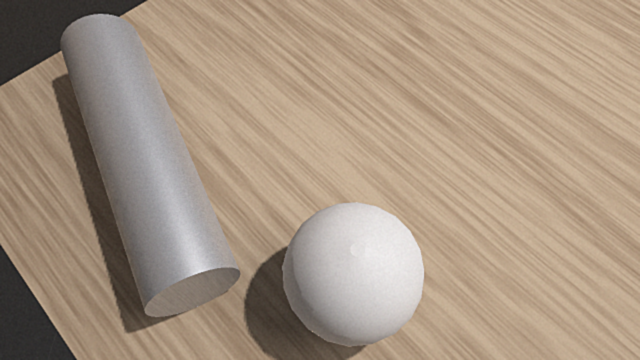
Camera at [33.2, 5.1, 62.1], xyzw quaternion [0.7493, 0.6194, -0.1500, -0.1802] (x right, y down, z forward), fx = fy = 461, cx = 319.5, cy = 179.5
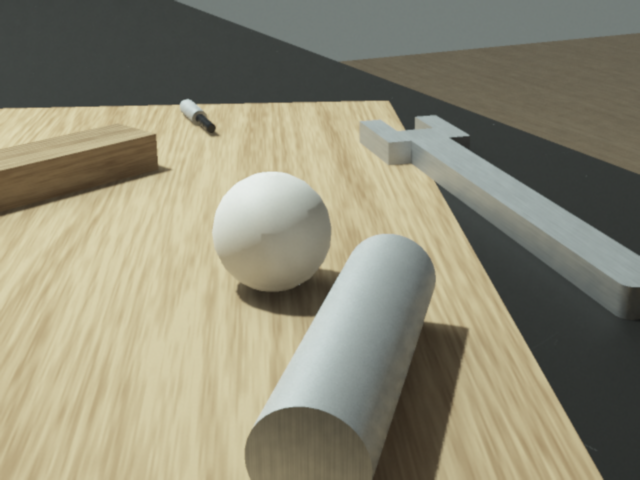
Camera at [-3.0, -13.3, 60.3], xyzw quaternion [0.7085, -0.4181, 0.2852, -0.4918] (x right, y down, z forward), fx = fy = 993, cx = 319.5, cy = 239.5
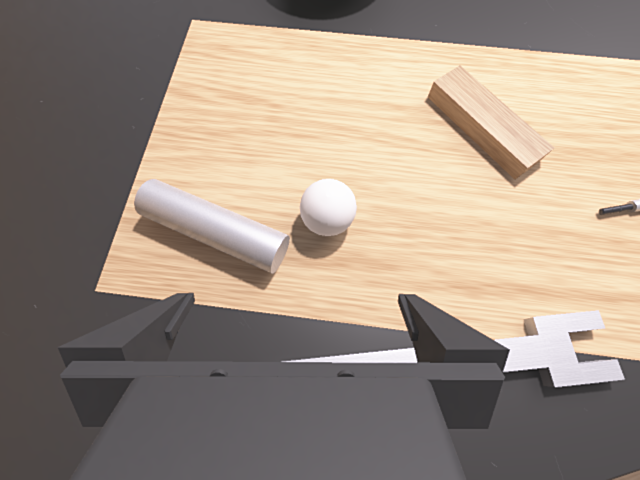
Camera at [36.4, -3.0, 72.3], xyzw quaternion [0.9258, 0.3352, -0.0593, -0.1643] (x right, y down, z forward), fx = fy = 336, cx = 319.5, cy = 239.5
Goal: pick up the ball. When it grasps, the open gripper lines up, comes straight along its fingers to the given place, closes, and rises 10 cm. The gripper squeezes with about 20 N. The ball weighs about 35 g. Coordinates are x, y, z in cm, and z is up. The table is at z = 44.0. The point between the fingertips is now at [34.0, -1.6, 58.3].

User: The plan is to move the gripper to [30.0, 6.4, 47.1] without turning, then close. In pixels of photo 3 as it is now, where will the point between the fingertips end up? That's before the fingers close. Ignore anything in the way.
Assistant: [332, 215]

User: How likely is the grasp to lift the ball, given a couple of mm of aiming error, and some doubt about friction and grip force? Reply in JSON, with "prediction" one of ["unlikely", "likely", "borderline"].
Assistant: {"prediction": "borderline"}

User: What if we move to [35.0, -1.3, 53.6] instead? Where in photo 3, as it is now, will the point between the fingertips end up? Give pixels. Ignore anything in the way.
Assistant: [320, 319]

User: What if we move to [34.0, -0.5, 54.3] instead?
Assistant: [314, 294]
